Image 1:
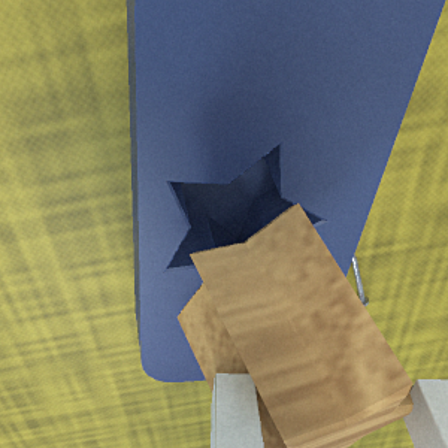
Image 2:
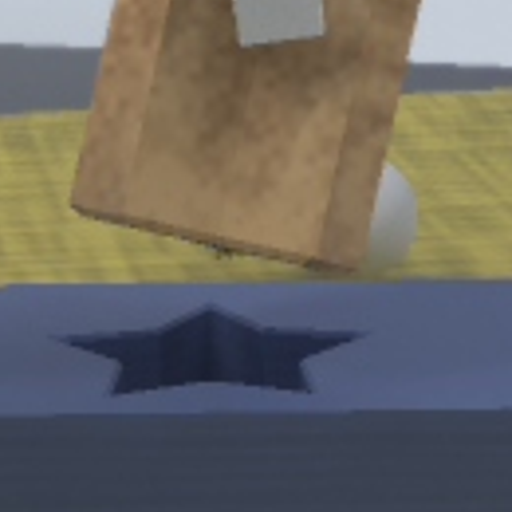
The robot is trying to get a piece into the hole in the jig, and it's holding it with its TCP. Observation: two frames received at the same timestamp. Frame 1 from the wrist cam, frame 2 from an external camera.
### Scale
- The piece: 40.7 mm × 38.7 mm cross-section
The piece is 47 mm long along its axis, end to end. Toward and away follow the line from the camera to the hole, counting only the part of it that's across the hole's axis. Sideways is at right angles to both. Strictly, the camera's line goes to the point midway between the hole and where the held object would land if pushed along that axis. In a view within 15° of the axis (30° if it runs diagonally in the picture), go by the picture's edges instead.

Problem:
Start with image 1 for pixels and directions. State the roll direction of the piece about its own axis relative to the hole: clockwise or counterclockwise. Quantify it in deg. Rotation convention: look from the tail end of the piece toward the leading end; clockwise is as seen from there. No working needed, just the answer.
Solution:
0°

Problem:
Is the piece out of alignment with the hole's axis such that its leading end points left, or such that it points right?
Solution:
Left

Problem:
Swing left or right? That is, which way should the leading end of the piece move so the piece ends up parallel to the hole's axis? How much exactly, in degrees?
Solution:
Right, 9°

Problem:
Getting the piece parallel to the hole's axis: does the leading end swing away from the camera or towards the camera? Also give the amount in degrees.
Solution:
Away, 19°
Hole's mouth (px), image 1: [238, 226]
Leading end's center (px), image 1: [246, 266]
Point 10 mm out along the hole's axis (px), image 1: [246, 250]
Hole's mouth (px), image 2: [210, 350]
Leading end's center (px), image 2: [213, 245]
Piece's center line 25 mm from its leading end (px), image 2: [254, 62]
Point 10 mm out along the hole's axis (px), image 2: [209, 280]
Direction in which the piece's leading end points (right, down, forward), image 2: [-0.22, 0.98, 0.03]
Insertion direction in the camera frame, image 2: [0.02, 0.95, 0.30]
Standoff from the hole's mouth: 15.1 mm
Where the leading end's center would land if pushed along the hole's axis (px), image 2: [214, 353]
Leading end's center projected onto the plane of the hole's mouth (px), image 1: [234, 228]

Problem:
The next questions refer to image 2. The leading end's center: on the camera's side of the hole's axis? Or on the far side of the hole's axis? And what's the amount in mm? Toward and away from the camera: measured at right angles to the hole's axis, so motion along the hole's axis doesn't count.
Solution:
Camera's side, 1.0 mm

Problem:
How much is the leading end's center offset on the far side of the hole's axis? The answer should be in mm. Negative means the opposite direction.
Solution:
-1.0
